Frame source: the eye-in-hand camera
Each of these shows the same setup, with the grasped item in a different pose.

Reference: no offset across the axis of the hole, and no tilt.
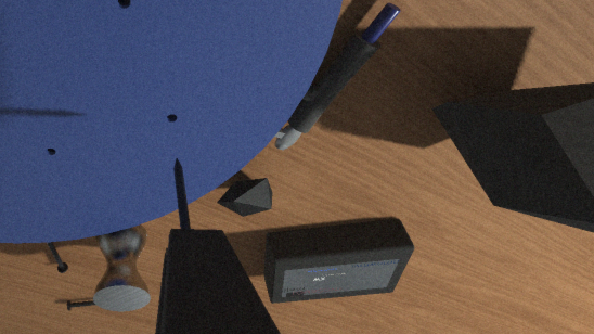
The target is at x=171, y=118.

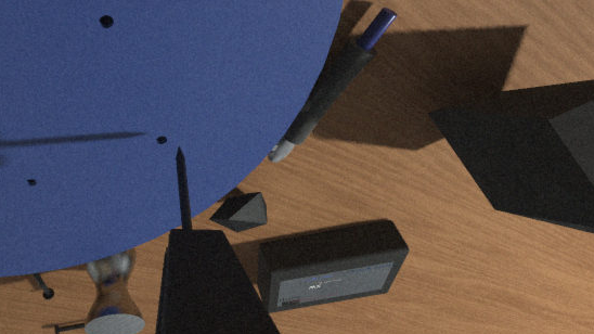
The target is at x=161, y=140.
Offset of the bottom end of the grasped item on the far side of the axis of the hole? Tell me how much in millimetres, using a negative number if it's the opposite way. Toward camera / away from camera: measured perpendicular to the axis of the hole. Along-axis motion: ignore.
-1.7
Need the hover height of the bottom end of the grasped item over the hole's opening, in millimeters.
5.5

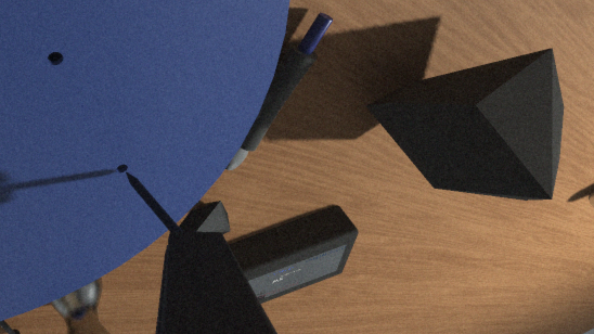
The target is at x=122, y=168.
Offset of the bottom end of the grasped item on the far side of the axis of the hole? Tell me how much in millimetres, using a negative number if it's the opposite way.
0.8
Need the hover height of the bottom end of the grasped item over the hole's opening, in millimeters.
1.2

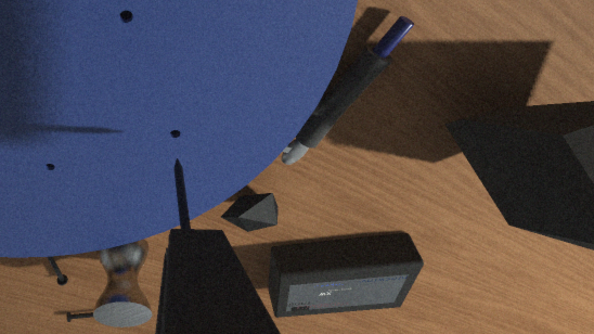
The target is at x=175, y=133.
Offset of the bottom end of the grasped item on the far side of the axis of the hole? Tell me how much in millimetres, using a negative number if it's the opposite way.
-0.1
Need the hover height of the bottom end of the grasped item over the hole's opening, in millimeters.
10.2

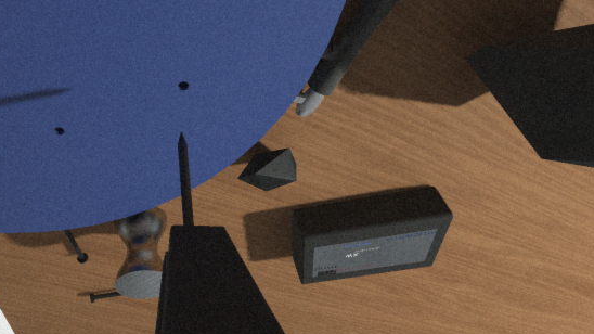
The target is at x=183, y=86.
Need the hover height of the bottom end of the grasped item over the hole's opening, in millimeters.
19.4

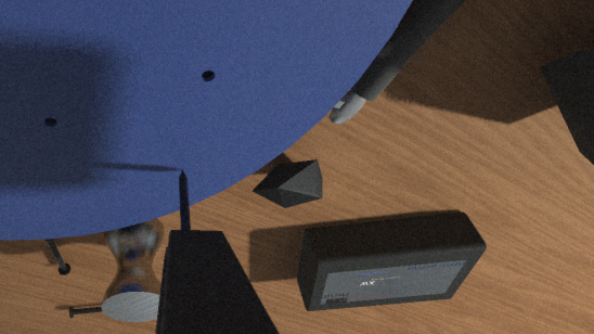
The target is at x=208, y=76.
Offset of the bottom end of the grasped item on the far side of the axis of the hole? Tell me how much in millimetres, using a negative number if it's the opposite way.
33.1
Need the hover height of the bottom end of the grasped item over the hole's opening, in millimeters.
0.2

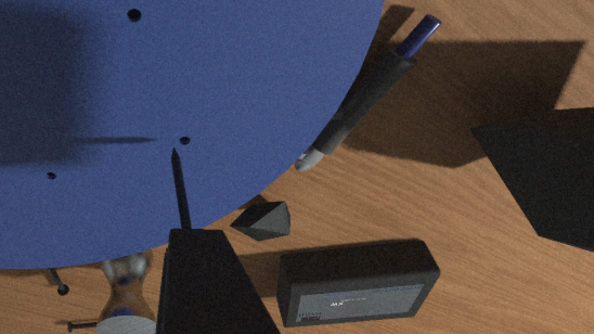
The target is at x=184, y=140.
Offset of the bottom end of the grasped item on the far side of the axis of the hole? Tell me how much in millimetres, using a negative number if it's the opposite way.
-0.8
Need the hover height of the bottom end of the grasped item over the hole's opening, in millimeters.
2.9

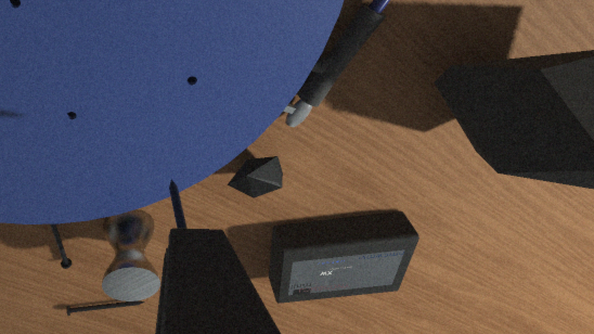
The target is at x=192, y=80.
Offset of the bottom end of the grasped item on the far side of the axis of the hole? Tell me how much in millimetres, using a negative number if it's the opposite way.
14.4
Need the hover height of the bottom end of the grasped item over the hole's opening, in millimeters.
29.1
